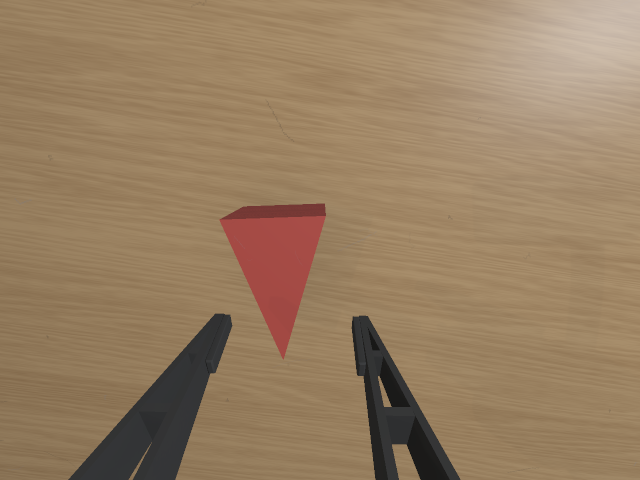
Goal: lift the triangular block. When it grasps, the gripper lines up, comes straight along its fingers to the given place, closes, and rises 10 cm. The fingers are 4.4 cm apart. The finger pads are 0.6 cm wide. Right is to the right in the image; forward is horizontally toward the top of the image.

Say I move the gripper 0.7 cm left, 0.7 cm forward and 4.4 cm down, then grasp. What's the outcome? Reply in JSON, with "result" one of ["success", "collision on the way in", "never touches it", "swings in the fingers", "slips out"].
{"result": "success"}
